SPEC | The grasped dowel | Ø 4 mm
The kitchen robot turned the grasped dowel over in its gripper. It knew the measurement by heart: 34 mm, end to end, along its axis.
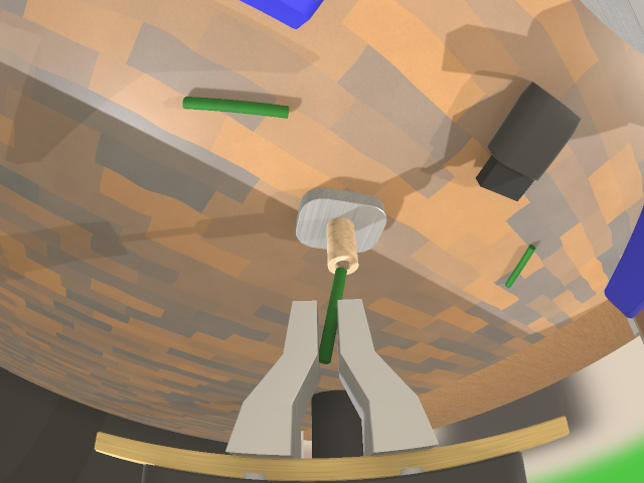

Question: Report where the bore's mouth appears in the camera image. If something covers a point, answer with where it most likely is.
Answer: (343, 265)

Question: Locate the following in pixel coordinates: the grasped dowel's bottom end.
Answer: (341, 270)

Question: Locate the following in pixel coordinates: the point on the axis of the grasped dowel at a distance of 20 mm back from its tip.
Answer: (331, 320)

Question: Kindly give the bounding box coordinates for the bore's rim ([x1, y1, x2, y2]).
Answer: [335, 260, 351, 270]

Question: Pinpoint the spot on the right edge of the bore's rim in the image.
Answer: (351, 265)

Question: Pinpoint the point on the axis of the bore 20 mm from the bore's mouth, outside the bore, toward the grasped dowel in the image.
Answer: (346, 315)

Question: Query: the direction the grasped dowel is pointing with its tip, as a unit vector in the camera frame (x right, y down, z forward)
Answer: [0.17, -0.72, 0.67]

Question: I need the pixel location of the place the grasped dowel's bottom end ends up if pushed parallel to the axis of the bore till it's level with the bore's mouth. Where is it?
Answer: (341, 265)

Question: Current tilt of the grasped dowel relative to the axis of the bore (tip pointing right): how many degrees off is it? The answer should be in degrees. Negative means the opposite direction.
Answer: +12

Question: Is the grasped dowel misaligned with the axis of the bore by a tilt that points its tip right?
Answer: yes

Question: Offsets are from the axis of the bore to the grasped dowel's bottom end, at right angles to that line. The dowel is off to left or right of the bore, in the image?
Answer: Left

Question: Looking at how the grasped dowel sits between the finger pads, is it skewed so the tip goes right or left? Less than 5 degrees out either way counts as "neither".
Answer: right

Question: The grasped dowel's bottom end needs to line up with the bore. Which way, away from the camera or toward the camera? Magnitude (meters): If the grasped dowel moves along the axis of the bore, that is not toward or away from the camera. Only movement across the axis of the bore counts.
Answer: 0.000 m
